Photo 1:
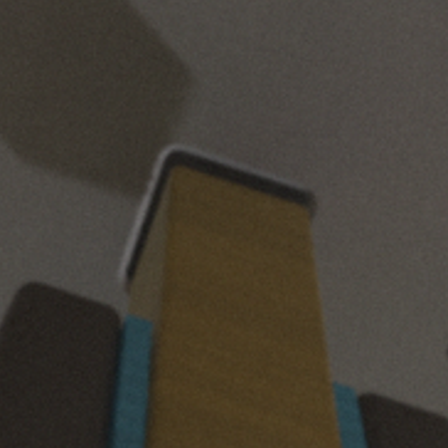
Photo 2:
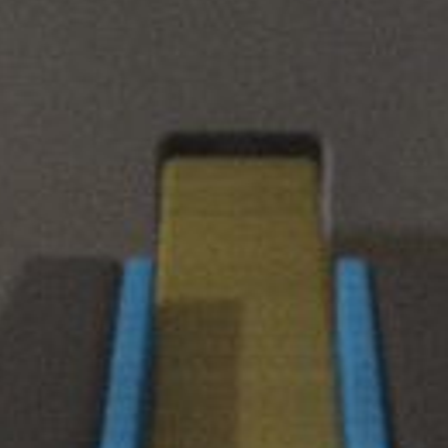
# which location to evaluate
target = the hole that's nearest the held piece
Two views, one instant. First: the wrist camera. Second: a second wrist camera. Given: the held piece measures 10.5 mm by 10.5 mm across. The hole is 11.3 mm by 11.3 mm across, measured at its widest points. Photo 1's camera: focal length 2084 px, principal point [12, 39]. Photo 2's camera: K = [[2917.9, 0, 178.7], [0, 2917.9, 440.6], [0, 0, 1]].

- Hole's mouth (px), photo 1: [216, 241]
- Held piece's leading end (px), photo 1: [219, 252]
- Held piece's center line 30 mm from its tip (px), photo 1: [218, 409]
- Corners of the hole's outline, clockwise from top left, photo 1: [168, 147], [313, 195], [264, 333], [120, 285]
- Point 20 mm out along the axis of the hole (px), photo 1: [217, 334]
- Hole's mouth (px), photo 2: [242, 216]
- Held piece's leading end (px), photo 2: [240, 232]
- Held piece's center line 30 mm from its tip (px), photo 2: [243, 383]
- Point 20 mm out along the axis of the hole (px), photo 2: [243, 309]
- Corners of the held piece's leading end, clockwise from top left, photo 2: [164, 158], [318, 159], [315, 304], [165, 304]
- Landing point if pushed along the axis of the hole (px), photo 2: [240, 218]
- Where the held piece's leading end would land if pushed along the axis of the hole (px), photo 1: [218, 239]
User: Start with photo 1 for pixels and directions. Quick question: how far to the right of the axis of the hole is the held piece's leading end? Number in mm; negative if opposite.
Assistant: +0.2
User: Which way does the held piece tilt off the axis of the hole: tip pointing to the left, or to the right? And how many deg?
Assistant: 0°
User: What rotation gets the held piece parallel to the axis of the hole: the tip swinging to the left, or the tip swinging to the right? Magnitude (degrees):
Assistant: 0°
